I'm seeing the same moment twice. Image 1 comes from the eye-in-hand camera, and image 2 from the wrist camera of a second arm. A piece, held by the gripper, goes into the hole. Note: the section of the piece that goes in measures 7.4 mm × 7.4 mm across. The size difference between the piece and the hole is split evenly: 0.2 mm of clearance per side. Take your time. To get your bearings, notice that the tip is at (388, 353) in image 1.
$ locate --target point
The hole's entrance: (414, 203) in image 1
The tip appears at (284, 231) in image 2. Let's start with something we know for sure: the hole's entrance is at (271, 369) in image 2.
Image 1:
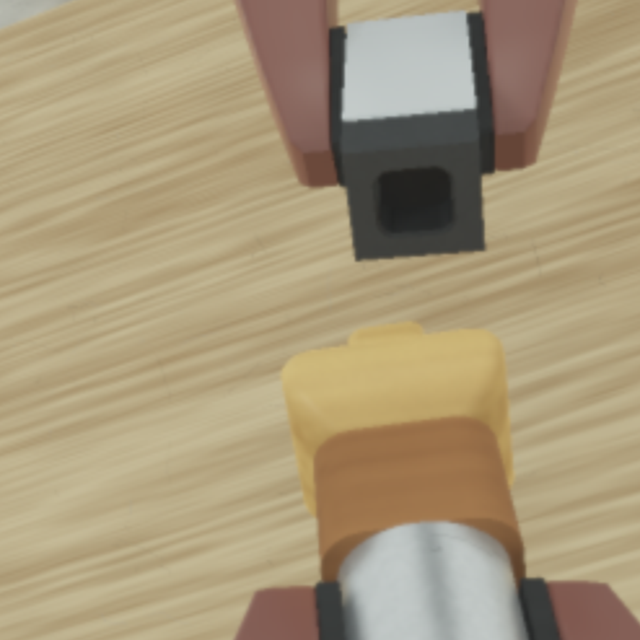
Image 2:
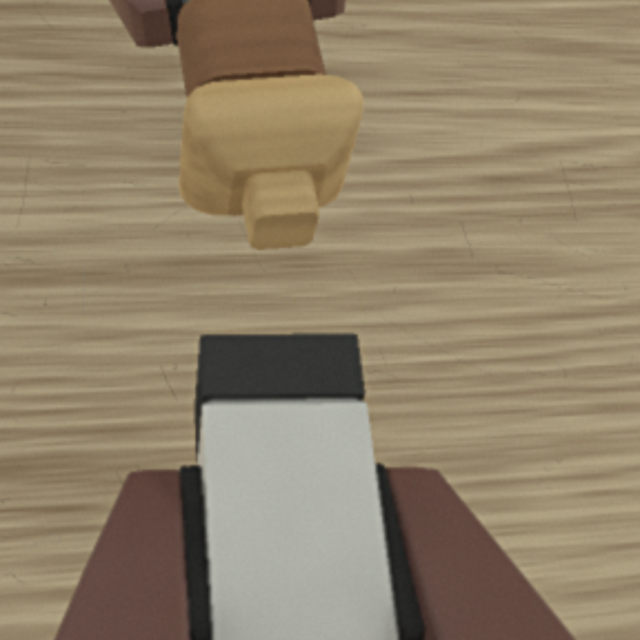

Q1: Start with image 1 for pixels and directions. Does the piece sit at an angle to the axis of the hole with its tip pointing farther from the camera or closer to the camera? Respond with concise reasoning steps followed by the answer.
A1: If it were straight, the piece would be seen about 38° from end-on
It's seen about 36° from end-on
Its back end leans 38 - 36 = 2° closer to the camera, so its tip points farther from the camera
So: farther
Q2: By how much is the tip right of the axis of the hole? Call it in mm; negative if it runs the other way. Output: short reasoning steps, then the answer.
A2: Tip at (388, 353), hole at (414, 203)
Gap along the axis ≈ 20.0 mm
Pushed straight in, it lands at (388, 242)
Its miss has a component of 27.2 px left
Scale that way ≈ 9.14 px/mm
Offset = 27.2 / 9.14 = 3.0 mm
So: -3.0
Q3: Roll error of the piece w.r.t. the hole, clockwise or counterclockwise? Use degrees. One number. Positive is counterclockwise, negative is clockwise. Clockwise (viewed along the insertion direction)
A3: +1
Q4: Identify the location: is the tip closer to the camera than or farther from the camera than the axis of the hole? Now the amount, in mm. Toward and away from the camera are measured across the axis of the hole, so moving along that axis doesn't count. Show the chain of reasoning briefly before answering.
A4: Image 1: tip at (388, 353), hole at (414, 203)
Image 2: tip at (284, 231), hole at (271, 369)
Let g be the gap along the axis, d the offset away from image 1's camera, and s the offset to the right in image 1
s ≈ -3.0 mm
In image 1 it looks 14.9 mm out along the axis: 0.53 g + 0.85 d + 0.02 s = 14.9
In image 2 it looks 15.1 mm out along the axis: 0.88 g - 0.47 d + 0.03 s = 15.1
Solving: g = 20.0 mm, d = 5.1 mm
So: 5.1 mm farther
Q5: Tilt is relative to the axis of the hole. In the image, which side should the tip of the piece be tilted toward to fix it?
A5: Right
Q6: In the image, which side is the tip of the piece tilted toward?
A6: Left
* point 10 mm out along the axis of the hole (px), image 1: (416, 254)
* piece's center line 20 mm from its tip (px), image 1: (409, 484)
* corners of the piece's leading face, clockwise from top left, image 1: (346, 328), (422, 317), (428, 378), (355, 388)
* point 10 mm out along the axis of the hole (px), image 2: (264, 283)
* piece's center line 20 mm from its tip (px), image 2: (256, 92)
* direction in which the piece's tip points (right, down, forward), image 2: [0.10, 0.84, -0.53]
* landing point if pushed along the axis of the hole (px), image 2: (299, 392)
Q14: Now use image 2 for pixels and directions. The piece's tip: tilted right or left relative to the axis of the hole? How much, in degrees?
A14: 5° right
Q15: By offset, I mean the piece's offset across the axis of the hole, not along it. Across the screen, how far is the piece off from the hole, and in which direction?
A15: 2.6 mm to the right
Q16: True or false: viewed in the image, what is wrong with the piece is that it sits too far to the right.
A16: True
